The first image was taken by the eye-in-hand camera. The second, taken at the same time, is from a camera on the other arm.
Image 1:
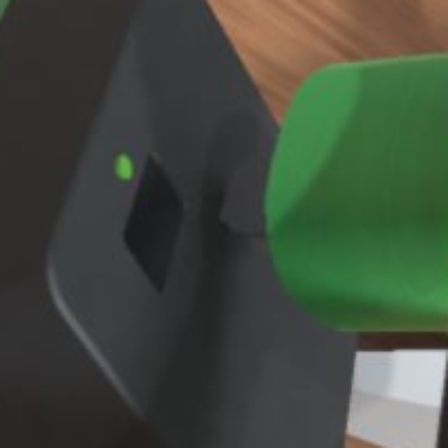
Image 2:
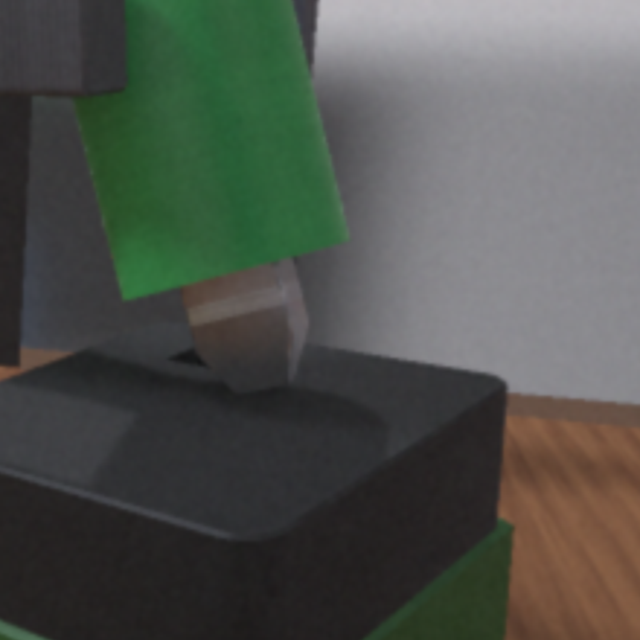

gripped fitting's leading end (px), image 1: x=236, y=201
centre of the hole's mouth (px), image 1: x=156, y=222
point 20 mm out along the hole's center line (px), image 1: x=367, y=165
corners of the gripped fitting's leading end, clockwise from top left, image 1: x=234, y=167, x=254, y=184, x=239, y=236, x=218, y=220
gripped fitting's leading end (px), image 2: x=264, y=387
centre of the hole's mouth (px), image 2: x=222, y=358
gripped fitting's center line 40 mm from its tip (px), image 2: x=172, y=18
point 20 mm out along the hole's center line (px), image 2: x=221, y=190
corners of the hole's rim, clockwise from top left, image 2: x=165, y=359, x=200, y=344, x=280, y=358, x=246, y=374
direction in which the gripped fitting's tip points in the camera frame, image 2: [0.26, 0.96, 0.07]
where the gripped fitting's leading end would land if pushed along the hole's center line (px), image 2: x=264, y=397
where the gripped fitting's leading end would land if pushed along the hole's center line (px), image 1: x=225, y=204

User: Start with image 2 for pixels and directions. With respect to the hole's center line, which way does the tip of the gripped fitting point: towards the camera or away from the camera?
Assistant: towards

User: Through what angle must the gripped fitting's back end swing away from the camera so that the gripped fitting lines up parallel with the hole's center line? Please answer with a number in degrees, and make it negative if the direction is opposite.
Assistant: -12

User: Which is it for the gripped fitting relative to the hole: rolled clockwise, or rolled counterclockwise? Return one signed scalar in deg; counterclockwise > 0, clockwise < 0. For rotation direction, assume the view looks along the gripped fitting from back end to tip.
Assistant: 17

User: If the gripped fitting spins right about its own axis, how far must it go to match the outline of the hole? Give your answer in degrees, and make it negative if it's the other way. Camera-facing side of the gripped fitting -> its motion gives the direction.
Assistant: -17

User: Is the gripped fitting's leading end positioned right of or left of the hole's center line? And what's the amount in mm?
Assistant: right, 4.7 mm

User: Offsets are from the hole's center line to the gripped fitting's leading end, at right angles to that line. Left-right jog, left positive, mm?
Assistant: 4.7 mm

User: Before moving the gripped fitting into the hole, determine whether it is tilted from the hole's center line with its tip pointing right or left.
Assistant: right

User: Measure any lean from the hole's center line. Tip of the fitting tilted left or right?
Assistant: Right

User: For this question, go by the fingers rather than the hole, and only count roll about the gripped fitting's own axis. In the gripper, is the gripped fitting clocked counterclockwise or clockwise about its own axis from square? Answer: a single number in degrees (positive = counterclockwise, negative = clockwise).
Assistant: 18

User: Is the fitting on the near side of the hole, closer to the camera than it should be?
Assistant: Yes
